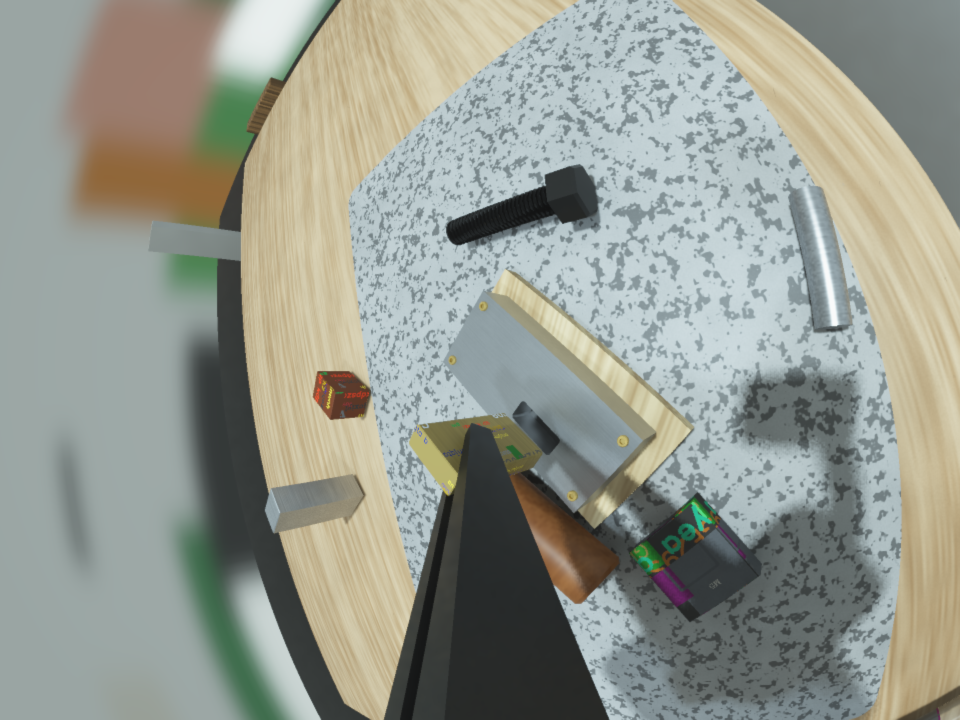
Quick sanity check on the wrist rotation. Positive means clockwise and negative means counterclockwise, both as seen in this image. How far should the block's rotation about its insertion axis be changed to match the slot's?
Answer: 4°
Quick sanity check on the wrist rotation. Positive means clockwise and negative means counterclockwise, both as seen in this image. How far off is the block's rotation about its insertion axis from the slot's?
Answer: -4°
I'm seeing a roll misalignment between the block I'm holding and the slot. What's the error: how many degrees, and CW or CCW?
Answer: 4° CCW
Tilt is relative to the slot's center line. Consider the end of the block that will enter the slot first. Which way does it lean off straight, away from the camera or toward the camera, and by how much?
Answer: Toward the camera, 2°
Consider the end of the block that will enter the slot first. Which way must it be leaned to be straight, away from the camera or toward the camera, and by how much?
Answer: Away from the camera, 2°
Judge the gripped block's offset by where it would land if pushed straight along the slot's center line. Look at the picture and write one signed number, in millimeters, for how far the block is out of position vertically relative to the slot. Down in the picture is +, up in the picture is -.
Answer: +3.1 mm
